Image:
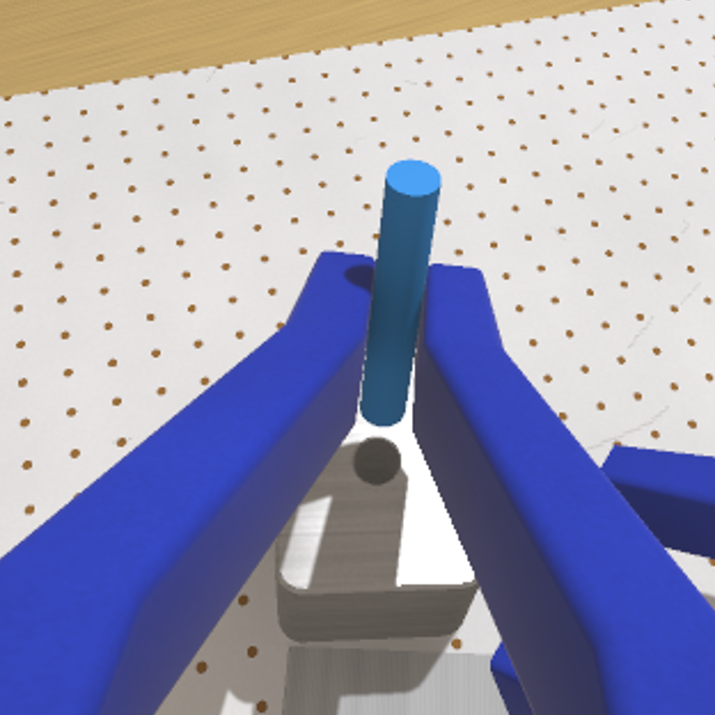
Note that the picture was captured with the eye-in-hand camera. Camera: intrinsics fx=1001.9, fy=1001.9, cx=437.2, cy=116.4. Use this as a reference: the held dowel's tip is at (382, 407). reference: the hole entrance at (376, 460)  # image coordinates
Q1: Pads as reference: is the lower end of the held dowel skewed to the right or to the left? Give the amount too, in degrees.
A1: 0°
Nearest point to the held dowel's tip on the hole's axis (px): (381, 428)
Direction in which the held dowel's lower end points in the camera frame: [-0.12, 0.80, 0.59]
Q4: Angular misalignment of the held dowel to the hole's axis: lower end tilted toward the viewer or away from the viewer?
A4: Toward
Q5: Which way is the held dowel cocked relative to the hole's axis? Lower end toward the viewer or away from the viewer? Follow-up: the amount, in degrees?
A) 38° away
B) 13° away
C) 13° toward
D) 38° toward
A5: C
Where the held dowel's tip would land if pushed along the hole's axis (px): (378, 441)
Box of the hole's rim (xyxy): [353, 438, 399, 483]
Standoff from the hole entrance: 13.1 mm
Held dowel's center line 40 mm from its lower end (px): (407, 222)
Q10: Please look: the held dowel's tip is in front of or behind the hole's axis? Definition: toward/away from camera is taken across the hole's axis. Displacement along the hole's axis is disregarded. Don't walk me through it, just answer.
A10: Behind
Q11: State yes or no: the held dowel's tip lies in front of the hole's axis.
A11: No
